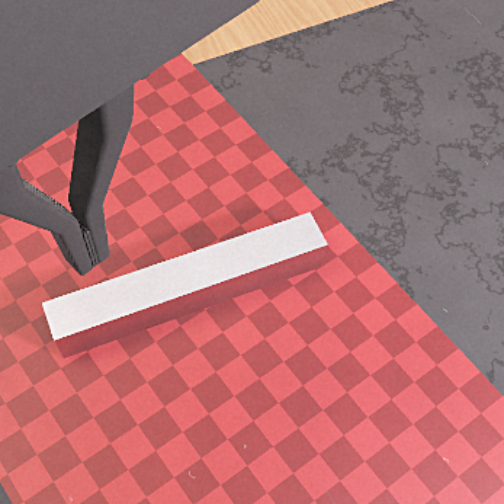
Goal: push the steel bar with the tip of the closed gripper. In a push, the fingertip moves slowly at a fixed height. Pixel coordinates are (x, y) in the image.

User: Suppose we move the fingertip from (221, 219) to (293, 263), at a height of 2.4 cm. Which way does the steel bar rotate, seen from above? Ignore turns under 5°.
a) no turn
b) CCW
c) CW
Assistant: c
